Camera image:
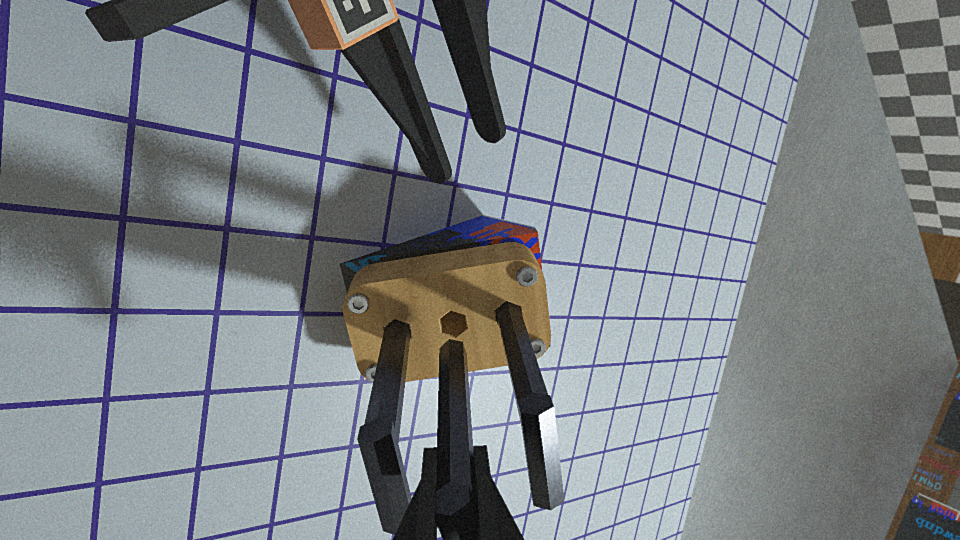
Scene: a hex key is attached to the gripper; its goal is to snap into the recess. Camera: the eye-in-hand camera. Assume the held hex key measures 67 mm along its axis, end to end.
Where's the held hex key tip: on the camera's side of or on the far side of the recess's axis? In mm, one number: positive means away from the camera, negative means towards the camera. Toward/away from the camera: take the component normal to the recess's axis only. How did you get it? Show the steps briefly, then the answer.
Tip at (453, 350), recess at (453, 324)
Gap along the axis ≈ 8.2 mm
Pushed straight in, it lands at (452, 337)
Its miss has a component of 13.0 px away from the camera
Scale that way ≈ 2.87 px/mm
Offset = 13.0 / 2.87 = 4.5 mm
Answer: 4.5
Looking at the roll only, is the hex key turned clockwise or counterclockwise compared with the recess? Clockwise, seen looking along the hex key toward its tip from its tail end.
Counterclockwise
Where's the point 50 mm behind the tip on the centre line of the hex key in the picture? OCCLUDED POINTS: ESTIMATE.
(455, 467)
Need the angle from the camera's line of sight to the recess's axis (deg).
27 degrees
